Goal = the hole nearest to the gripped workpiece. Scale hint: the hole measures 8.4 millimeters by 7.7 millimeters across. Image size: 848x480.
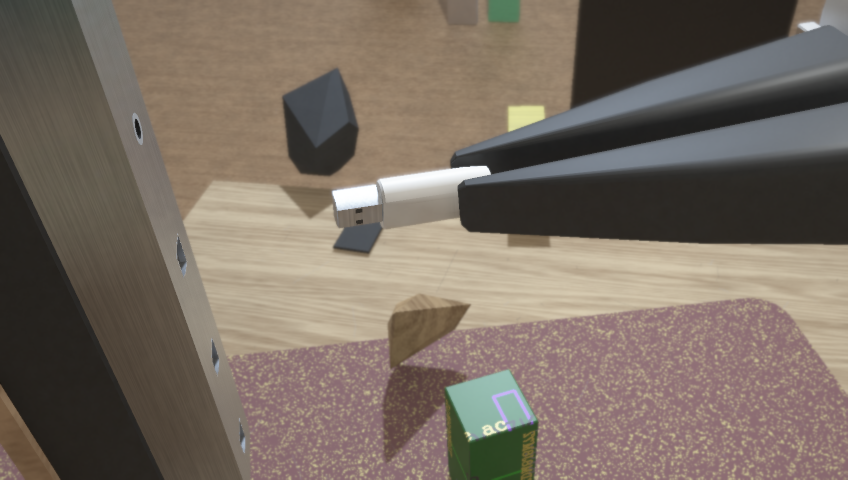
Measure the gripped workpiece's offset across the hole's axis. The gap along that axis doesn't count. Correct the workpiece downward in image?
Yes
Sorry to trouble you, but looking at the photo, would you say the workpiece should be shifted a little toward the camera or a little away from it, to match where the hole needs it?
toward
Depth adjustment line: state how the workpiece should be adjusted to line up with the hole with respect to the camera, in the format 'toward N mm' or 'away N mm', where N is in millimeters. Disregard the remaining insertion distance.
toward 3 mm
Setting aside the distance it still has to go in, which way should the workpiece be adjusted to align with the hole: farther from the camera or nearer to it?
Nearer
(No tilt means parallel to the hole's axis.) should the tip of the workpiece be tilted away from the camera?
yes
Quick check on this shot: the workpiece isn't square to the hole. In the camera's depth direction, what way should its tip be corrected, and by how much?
Away from the camera, 6°
